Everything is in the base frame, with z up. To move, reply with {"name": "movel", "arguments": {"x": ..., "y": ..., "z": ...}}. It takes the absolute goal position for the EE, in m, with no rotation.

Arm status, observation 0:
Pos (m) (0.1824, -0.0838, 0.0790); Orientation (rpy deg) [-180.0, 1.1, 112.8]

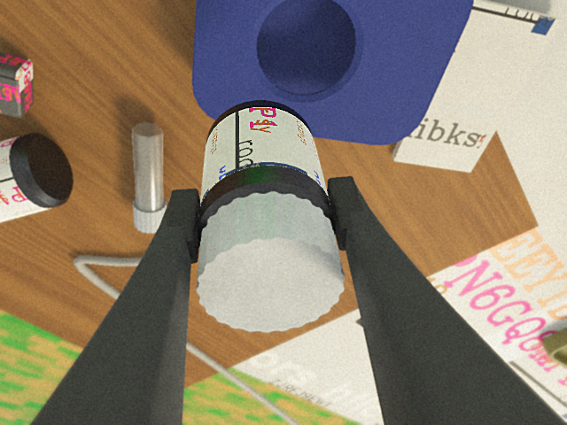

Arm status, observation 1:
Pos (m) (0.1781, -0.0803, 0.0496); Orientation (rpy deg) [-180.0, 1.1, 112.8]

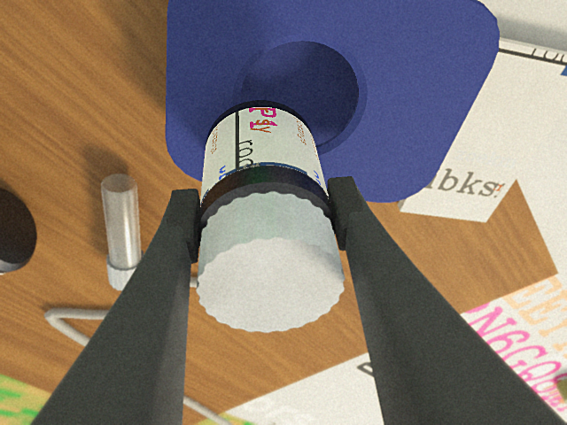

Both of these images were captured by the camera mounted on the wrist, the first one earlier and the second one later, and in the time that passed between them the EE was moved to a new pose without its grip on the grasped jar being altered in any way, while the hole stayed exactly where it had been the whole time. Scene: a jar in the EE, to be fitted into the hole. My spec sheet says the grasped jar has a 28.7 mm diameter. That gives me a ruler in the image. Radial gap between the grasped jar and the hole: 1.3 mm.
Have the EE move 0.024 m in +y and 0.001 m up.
{"name": "movel", "arguments": {"x": 0.1781, "y": -0.0563, "z": 0.0506}}
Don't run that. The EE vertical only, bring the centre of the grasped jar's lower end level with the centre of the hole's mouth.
{"name": "movel", "arguments": {"x": 0.1781, "y": -0.0803, "z": 0.0459}}
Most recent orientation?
[-180.0, 1.1, 112.8]
